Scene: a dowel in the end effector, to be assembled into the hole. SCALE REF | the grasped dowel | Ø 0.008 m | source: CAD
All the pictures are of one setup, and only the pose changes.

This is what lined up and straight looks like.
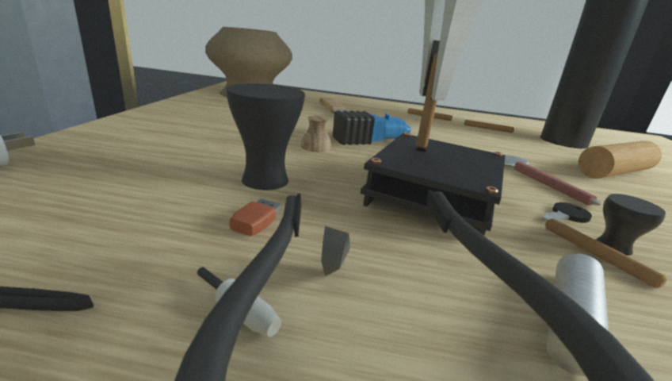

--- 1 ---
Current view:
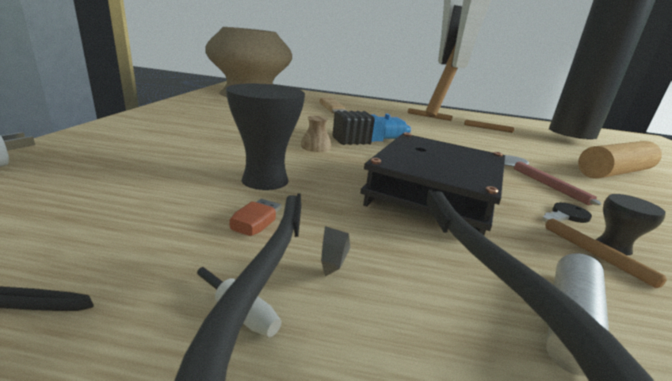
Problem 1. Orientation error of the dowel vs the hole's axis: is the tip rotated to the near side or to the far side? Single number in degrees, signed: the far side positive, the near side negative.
-20
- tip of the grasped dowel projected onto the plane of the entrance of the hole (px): [421, 151]

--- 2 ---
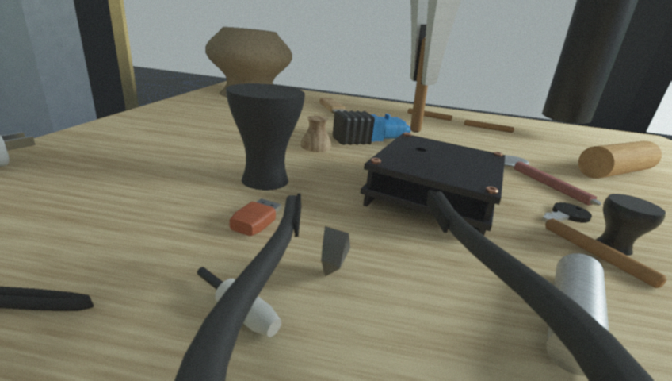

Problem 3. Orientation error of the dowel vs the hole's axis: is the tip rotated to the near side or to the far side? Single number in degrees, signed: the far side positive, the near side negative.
+5
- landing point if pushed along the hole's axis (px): [412, 145]

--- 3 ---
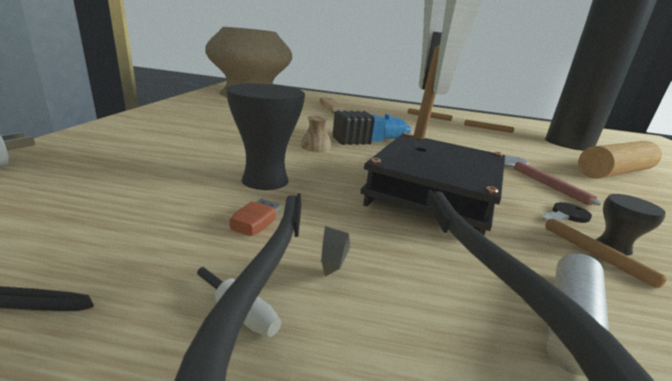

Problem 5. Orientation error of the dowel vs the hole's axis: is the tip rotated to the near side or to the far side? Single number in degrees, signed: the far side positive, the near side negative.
+8
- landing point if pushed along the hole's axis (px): [416, 147]

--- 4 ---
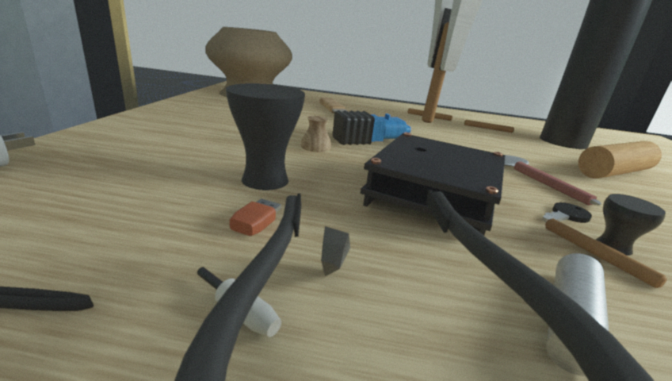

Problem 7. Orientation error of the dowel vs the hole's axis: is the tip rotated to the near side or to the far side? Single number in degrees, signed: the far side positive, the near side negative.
-3
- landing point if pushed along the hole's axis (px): [420, 150]

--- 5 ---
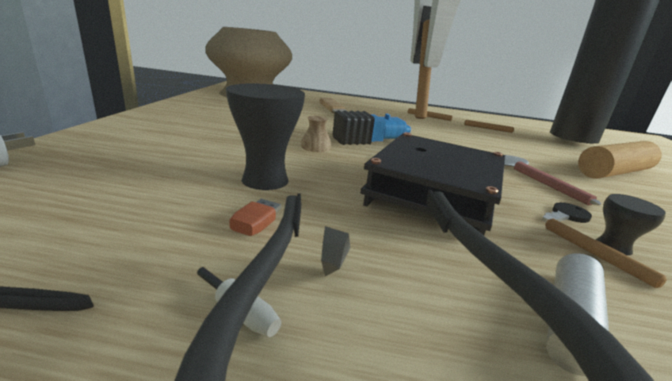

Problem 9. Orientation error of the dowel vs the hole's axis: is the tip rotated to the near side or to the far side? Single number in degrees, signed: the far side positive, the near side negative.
-10
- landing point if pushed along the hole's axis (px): [414, 148]
